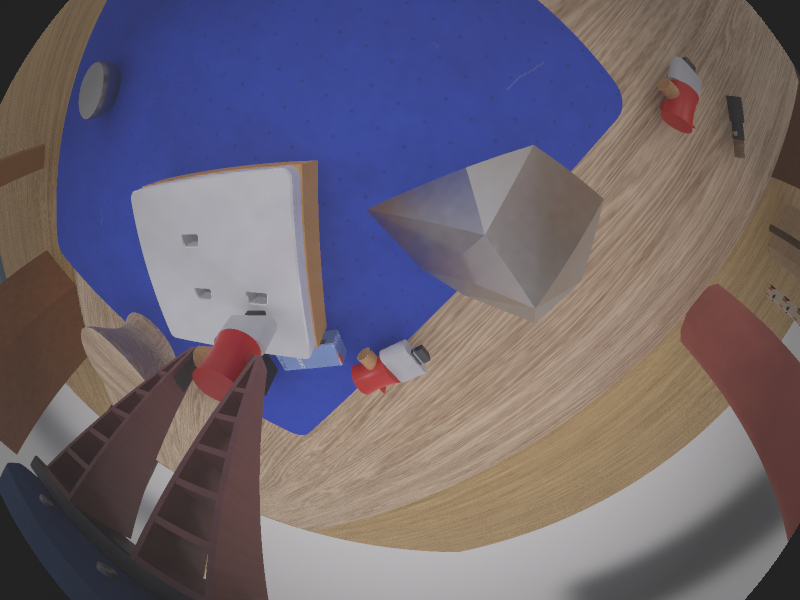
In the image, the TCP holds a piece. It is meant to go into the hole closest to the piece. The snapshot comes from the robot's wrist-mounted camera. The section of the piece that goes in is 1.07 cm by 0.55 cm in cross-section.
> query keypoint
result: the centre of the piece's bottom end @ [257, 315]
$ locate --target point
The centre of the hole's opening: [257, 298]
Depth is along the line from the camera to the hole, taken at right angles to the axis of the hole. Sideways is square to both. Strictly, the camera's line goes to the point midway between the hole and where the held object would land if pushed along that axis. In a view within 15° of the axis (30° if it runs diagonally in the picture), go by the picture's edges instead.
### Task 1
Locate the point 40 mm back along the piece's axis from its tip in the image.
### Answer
[222, 375]

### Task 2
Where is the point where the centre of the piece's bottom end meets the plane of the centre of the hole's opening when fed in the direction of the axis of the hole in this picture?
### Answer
[257, 314]

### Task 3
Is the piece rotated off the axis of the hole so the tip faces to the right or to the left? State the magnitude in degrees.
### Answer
left, 2.9°

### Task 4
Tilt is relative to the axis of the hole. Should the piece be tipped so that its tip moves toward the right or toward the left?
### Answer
Its tip should move toward the right.

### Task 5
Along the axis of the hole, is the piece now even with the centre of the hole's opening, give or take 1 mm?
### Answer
yes

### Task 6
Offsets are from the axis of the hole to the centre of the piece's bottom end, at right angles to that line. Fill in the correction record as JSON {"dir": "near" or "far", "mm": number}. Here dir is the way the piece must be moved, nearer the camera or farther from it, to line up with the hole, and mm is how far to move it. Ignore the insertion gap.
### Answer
{"dir": "near", "mm": 7.6}

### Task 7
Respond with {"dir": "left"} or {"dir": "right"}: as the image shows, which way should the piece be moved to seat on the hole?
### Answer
{"dir": "left"}

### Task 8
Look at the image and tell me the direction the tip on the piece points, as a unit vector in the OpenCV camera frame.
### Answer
[-0.04, -0.54, 0.84]

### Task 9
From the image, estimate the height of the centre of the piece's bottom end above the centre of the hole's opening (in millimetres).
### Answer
0.4 mm

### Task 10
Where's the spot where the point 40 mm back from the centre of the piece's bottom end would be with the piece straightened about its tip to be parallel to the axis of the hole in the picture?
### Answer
[217, 373]
